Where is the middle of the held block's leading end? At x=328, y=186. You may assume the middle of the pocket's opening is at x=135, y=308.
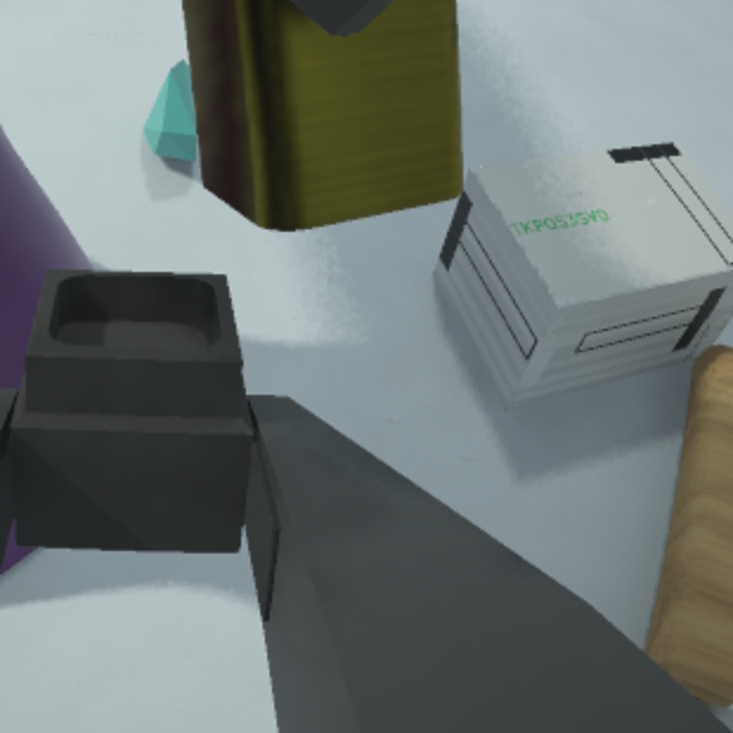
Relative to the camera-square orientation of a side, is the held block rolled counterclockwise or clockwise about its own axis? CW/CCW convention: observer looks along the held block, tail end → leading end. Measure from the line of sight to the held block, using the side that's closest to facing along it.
counterclockwise
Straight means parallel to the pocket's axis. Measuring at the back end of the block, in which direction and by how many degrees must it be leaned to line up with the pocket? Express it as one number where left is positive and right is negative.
-8.6°
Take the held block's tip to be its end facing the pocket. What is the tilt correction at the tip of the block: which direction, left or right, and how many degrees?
Left, 8.6°
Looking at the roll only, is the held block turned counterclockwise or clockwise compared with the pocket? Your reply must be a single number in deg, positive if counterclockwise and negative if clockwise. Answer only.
+15.7
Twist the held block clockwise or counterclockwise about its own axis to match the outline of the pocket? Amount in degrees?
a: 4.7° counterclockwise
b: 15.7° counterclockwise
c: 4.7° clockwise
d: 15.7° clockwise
d
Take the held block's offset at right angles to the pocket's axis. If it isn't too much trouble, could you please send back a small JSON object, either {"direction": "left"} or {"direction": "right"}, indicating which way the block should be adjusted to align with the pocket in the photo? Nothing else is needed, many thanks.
{"direction": "left"}
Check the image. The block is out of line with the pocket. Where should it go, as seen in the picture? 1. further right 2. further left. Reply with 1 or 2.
2
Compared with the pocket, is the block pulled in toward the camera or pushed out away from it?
Pulled in
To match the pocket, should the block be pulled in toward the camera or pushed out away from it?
Pushed out
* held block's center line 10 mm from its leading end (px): x=319, y=57
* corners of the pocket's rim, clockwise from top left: x=60, y=273, x=212, y=278, x=224, y=349, x=44, y=344
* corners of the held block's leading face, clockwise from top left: x=192, y=179, x=370, y=147, x=478, y=194, x=271, y=237
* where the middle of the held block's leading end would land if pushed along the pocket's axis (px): x=300, y=421
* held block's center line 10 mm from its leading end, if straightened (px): x=339, y=57
